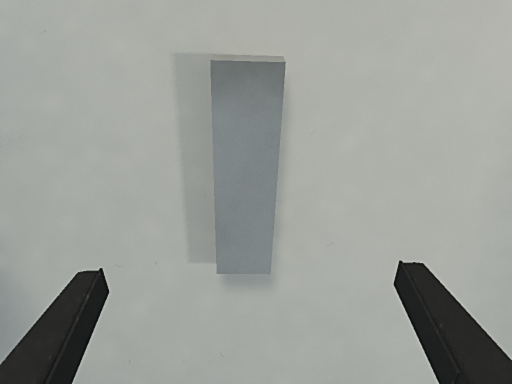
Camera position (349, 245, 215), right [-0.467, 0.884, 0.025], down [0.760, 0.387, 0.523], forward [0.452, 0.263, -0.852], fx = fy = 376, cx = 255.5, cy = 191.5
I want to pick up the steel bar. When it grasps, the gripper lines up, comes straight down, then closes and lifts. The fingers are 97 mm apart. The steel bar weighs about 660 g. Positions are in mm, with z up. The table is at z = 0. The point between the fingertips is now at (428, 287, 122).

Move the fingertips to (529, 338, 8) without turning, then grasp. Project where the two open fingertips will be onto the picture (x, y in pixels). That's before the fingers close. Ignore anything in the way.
(182, 280) and (311, 277)

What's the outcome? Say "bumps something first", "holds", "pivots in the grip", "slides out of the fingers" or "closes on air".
closes on air

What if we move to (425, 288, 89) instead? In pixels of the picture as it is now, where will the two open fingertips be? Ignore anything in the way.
(135, 216) and (374, 210)

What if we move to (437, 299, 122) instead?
(130, 307) and (405, 299)

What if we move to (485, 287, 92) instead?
(91, 313) and (297, 307)
